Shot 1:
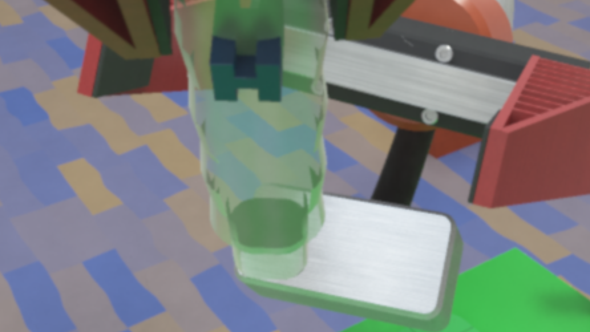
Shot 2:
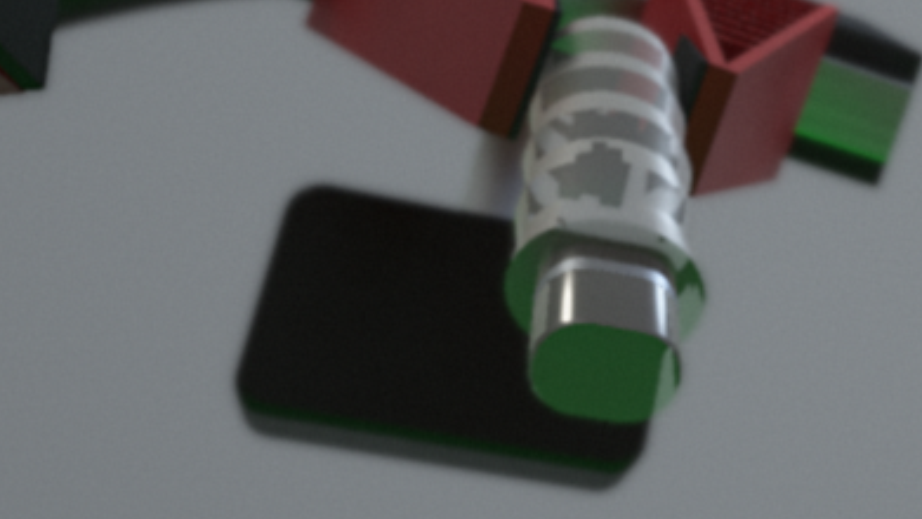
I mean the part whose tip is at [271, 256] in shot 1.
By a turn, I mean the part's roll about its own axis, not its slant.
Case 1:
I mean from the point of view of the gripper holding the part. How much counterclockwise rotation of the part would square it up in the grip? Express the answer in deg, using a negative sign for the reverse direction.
7.1
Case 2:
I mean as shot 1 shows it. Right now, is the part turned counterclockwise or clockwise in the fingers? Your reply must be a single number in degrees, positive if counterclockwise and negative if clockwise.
-7.1
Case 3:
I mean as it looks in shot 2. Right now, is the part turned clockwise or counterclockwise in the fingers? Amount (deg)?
Counterclockwise, 7.1°
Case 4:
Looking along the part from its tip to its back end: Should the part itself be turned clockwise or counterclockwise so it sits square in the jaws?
Clockwise
